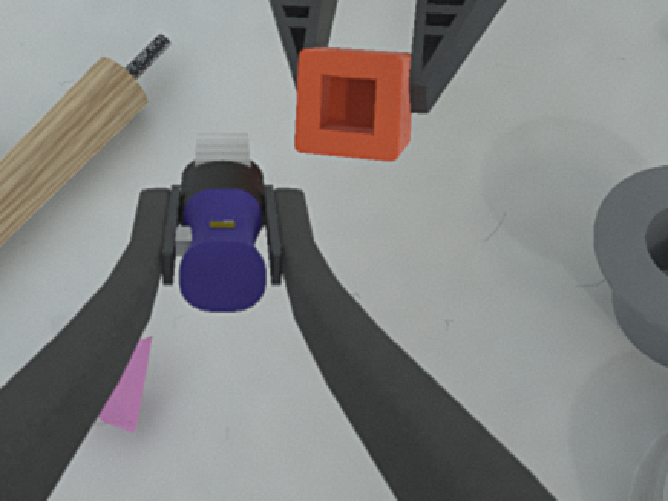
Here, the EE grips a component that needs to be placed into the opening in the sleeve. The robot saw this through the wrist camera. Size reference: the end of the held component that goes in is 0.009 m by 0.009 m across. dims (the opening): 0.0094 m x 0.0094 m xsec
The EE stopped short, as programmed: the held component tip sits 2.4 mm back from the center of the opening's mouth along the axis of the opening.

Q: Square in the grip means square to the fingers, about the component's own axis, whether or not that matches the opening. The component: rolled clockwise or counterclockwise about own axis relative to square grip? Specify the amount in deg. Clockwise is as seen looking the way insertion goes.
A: 0 degrees
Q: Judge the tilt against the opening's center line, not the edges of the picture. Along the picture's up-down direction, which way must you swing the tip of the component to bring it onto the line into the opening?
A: Downward
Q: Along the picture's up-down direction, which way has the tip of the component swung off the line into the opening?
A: Upward
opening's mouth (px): (347, 104)
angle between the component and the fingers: 0 degrees
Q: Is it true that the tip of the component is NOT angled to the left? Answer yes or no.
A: no
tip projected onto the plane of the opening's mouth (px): (226, 154)
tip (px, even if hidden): (222, 156)
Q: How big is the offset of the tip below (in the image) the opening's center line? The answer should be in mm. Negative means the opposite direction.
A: 9.3
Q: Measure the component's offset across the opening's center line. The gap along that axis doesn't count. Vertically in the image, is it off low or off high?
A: Low
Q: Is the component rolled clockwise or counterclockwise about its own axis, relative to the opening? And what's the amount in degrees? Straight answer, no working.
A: counterclockwise, 1 degree
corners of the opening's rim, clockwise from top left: (321, 75), (376, 79), (373, 134), (319, 129)
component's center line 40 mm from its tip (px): (222, 271)
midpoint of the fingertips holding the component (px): (222, 198)
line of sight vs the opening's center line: 10 degrees
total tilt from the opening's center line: 22 degrees
